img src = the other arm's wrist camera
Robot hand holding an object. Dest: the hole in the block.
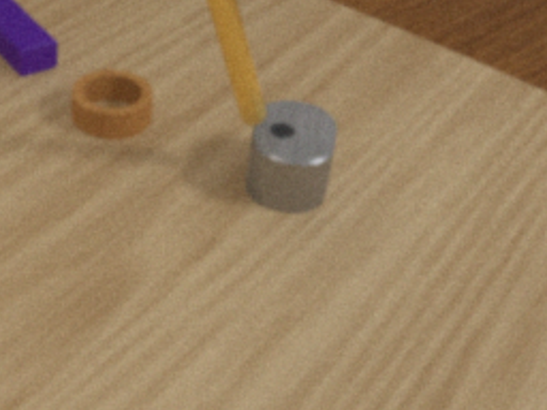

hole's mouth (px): x=282, y=130
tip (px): x=254, y=117
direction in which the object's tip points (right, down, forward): [0.23, 0.66, 0.72]
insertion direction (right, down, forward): [-0.08, 0.79, 0.61]
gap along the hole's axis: 2.5 mm
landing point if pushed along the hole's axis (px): x=253, y=124
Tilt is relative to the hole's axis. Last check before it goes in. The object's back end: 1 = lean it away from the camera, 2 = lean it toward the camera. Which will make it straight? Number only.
1
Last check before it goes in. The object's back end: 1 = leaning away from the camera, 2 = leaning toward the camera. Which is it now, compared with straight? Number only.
2
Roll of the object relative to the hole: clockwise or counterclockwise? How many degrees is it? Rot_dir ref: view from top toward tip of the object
Unclear from this view: somewhere between 39° clockwise and 6° clockwise. A closer look or another angle would help.
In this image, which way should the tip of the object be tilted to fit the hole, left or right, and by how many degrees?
Left, 16 degrees
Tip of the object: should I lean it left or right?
Left.
